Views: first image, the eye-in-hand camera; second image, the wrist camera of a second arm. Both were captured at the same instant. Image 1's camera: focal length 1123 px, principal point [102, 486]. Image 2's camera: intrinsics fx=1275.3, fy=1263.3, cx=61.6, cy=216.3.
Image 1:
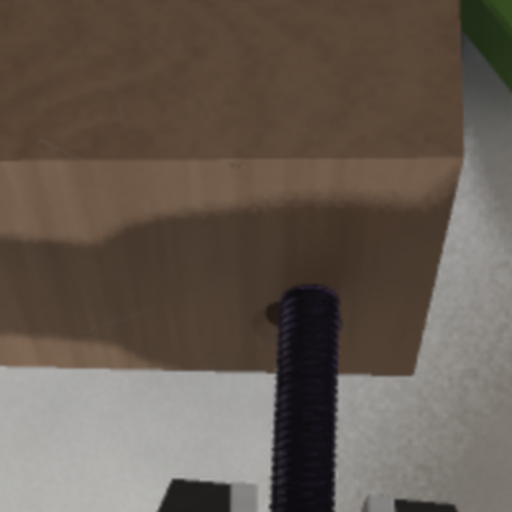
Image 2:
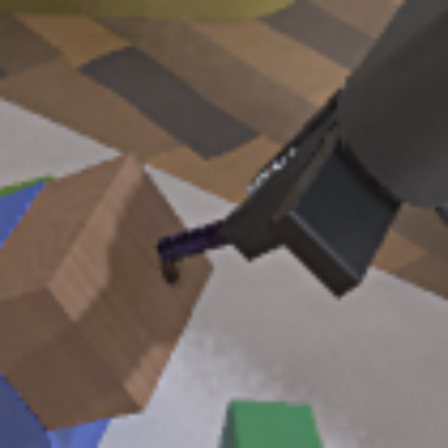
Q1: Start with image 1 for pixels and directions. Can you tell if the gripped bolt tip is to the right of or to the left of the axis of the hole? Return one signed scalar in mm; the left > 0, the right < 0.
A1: -1
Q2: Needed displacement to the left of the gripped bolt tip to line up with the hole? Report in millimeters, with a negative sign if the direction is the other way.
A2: 1
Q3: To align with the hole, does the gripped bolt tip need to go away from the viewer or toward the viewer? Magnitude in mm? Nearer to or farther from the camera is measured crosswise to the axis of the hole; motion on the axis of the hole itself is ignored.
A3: Away, 5 mm
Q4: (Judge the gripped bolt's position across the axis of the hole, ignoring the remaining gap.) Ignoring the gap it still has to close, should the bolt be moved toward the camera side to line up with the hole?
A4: No
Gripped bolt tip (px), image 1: [309, 299]
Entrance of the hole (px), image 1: [297, 324]
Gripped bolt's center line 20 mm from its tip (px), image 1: [302, 484]
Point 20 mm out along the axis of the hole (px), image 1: [289, 502]
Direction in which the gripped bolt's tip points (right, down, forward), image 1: [0.11, -0.91, 0.40]
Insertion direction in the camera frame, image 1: [0.11, -0.91, 0.40]
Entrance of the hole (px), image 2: [173, 269]
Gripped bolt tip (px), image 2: [164, 250]
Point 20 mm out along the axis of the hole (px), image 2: [247, 248]
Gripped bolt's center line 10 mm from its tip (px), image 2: [200, 239]
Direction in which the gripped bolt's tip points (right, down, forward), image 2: [-0.73, 0.26, 0.63]
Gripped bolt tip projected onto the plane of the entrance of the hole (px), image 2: [163, 251]
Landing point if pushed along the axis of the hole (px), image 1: [309, 298]
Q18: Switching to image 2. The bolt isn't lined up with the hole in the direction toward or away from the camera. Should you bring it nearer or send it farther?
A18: Farther
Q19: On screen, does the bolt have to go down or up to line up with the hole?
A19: Down
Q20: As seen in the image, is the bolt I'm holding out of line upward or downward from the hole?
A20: upward
